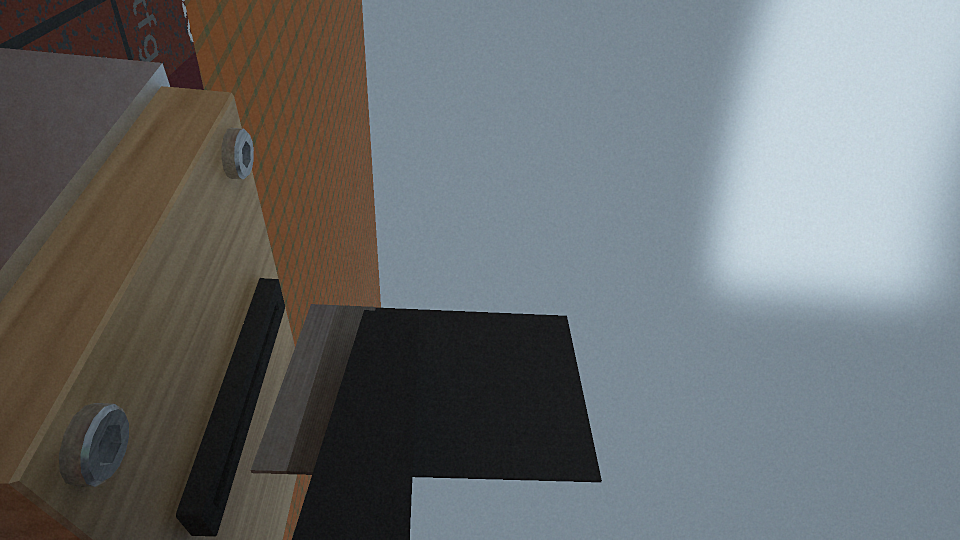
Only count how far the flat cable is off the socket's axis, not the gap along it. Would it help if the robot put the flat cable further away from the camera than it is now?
Yes
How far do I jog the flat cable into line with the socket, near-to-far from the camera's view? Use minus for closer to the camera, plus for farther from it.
+4.4 mm
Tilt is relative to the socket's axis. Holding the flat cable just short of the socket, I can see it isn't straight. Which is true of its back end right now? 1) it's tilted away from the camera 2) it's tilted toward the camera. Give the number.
2
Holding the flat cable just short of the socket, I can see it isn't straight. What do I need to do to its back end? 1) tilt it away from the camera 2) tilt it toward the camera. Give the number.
1
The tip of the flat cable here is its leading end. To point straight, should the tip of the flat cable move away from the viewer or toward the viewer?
toward
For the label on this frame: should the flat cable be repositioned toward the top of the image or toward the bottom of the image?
Bottom
